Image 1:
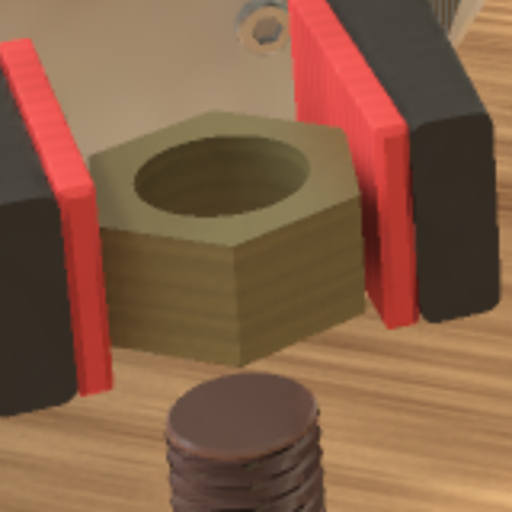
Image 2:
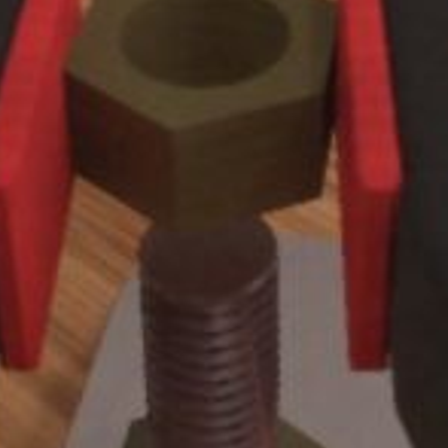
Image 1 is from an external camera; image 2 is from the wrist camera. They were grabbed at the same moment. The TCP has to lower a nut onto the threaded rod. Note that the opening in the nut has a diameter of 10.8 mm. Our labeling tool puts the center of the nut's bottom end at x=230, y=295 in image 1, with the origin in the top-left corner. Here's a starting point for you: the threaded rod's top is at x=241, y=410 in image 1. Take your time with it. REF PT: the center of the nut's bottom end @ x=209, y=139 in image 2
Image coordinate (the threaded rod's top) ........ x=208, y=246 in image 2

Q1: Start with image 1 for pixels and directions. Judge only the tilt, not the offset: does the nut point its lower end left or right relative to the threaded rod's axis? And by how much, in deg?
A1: 0°

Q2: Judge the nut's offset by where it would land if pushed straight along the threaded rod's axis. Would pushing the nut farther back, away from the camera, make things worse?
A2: No

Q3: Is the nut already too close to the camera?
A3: Yes

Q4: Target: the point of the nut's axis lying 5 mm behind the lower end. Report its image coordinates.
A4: x=225, y=225

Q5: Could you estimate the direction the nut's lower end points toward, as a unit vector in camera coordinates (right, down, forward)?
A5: [-0.01, 0.94, 0.34]

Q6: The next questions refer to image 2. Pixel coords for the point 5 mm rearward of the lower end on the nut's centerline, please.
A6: x=206, y=78

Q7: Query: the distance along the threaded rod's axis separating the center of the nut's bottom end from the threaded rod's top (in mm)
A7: 9 mm

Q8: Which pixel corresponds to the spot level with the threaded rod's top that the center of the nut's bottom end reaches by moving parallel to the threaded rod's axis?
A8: x=212, y=239

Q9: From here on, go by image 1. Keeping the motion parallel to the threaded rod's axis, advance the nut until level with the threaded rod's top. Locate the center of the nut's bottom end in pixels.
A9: x=240, y=416
